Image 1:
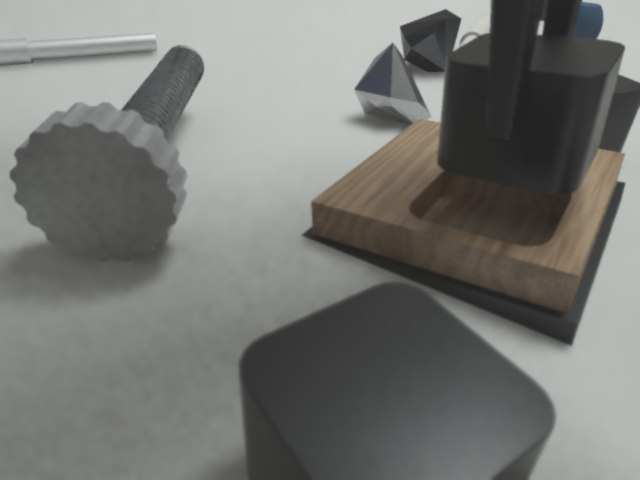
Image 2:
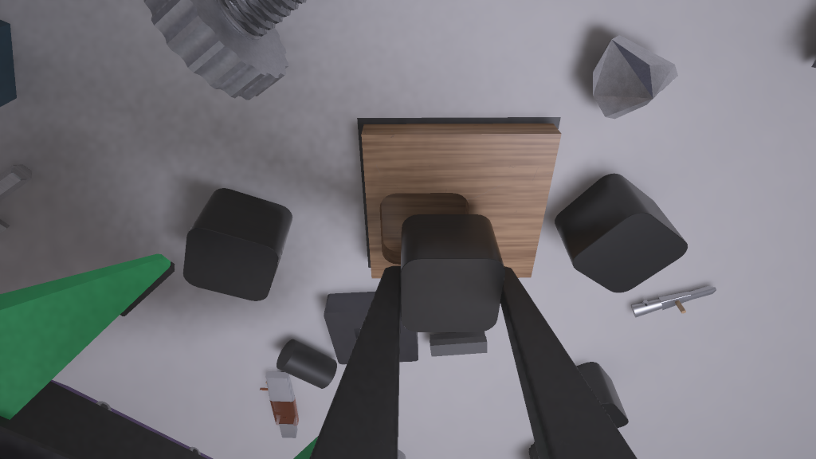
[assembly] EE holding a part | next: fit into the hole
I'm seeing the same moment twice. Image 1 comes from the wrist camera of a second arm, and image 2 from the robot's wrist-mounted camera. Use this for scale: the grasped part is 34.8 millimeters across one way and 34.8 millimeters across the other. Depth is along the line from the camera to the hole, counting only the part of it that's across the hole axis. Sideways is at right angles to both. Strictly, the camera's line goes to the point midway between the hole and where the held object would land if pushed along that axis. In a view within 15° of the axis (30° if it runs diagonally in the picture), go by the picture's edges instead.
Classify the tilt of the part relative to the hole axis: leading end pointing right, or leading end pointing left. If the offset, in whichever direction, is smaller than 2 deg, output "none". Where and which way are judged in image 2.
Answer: none
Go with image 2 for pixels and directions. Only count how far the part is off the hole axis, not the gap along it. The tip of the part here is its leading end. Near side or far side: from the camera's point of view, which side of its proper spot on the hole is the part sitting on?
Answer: Far side
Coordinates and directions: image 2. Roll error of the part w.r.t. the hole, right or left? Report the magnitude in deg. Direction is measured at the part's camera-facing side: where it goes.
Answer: 0.3 deg right
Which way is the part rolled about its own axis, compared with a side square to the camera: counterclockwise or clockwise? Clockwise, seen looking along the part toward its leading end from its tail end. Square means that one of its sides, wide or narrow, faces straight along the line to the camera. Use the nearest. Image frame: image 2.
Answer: clockwise
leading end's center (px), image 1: [517, 156]
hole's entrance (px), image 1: [490, 200]
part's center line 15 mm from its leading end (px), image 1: [527, 100]
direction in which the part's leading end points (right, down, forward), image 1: [0.04, 0.84, 0.54]
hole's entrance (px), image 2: [423, 230]
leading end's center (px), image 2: [445, 250]
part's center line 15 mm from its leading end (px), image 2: [448, 275]
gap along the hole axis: 9.9 mm
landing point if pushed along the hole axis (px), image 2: [443, 236]
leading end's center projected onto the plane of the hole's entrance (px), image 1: [511, 190]
